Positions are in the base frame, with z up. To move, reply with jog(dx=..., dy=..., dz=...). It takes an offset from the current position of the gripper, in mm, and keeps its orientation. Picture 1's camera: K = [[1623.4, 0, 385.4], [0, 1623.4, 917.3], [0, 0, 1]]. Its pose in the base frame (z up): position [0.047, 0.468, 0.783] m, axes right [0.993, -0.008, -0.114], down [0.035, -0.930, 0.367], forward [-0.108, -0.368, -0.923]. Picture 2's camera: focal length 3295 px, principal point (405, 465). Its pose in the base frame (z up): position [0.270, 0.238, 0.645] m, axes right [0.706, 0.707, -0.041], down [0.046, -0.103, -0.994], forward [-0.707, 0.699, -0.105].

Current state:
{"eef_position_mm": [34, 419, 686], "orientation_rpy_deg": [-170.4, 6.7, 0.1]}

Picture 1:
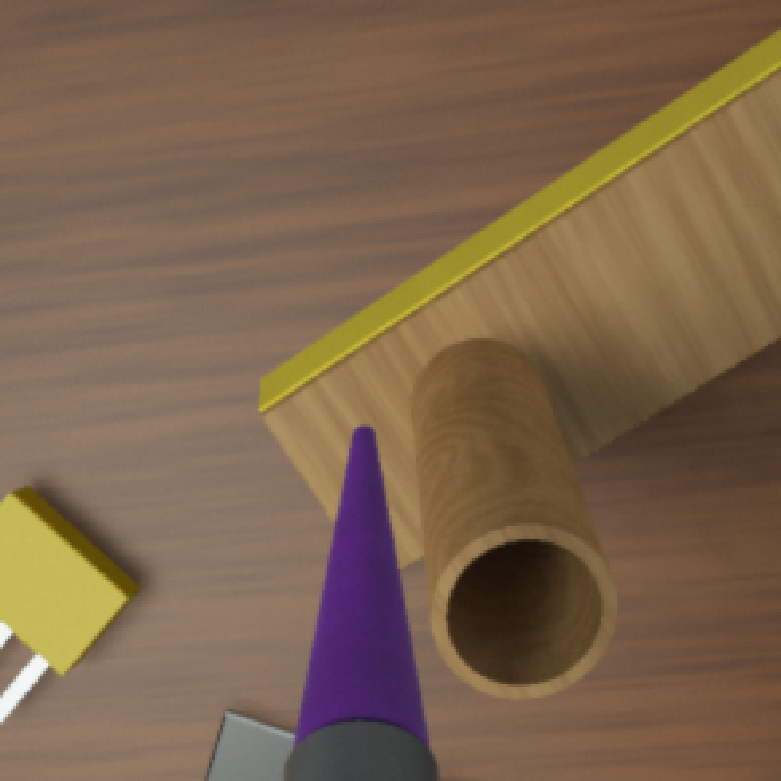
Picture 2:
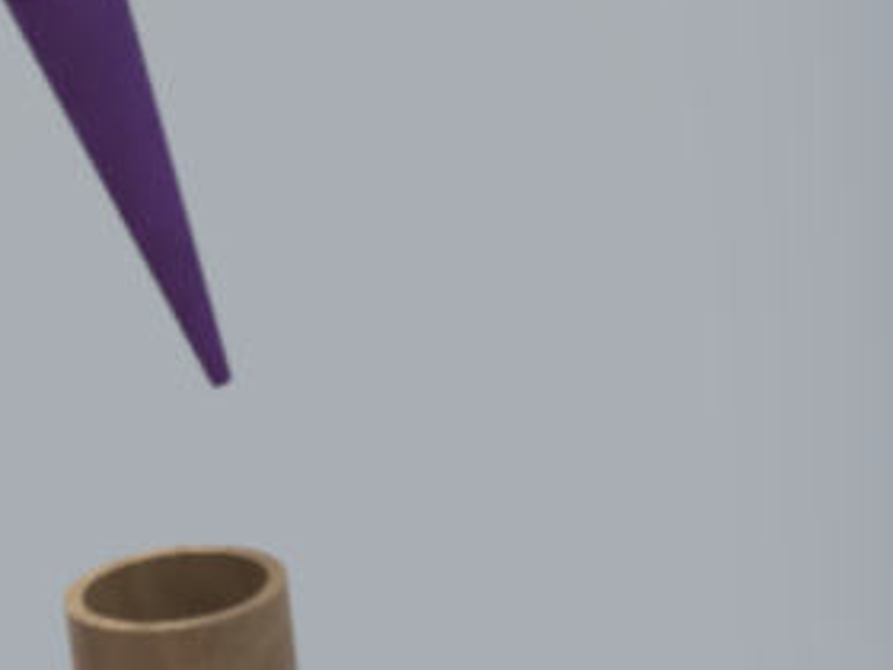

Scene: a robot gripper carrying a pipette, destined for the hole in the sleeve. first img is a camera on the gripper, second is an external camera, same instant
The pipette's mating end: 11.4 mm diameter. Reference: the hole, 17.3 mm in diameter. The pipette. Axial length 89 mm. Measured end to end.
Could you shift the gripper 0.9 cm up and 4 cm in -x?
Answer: jog(dx=-40, dy=0, dz=9)

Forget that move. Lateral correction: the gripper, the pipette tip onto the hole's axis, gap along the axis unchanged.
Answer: jog(dx=17, dy=-23, dz=-7)
